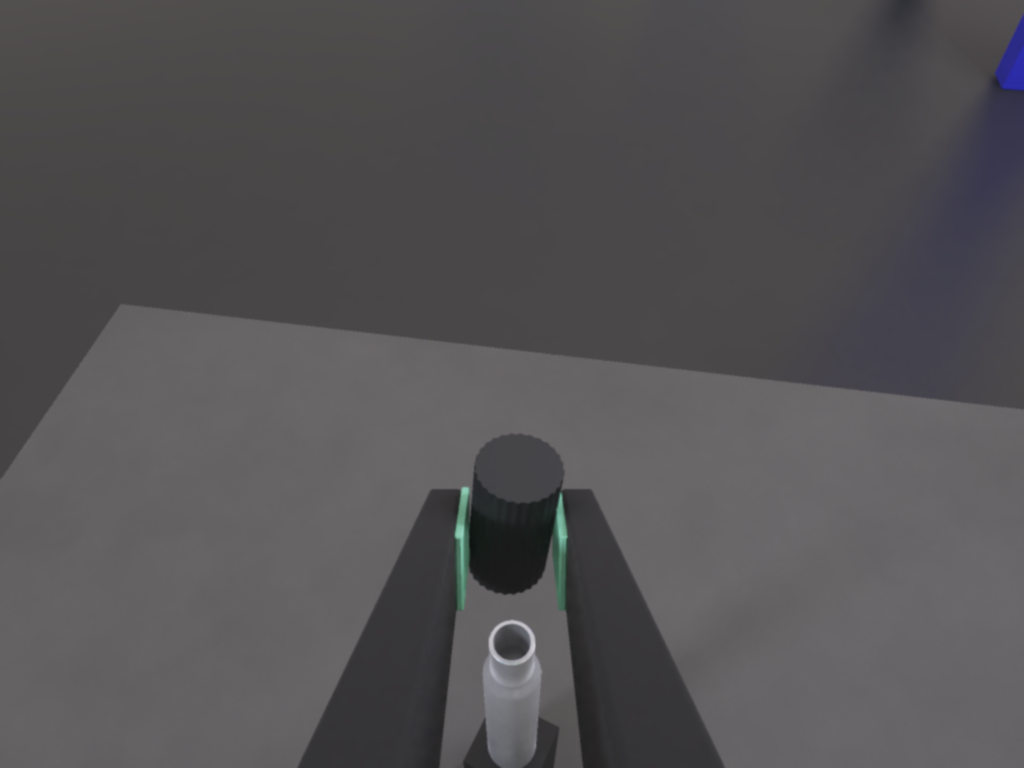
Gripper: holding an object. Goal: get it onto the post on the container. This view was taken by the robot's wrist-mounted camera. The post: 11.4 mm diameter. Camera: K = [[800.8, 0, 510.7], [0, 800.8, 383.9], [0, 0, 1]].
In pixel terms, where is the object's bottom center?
(506,559)

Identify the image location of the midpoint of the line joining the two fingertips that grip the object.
(511,520)

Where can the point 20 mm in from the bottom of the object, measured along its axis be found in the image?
(514,502)

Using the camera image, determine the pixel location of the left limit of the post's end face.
(488,641)

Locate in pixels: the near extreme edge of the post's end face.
(512,664)

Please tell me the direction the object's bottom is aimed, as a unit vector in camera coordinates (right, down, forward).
[-0.08, 0.71, 0.70]

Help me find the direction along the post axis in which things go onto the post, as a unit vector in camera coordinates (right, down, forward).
[0.00, 0.65, 0.76]

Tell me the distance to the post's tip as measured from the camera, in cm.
20.5 cm

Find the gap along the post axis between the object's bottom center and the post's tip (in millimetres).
35.2 mm

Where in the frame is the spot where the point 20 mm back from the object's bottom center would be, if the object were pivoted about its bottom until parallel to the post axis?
(506,510)

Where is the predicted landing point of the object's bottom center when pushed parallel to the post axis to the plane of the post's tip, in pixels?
(507,628)

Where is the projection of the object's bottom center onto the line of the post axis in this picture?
(512,574)

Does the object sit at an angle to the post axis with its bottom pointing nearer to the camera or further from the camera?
Nearer

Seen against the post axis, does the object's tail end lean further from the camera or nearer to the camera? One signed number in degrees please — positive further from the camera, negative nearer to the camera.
+5

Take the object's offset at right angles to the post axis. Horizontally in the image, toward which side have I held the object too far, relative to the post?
The left.

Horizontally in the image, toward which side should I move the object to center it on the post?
The right.

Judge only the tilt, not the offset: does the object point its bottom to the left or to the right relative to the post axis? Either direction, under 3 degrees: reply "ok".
Left

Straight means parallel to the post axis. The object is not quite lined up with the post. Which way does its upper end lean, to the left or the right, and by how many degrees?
To the right, 5°

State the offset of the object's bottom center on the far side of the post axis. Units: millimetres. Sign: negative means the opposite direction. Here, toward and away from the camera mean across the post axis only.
+3.3
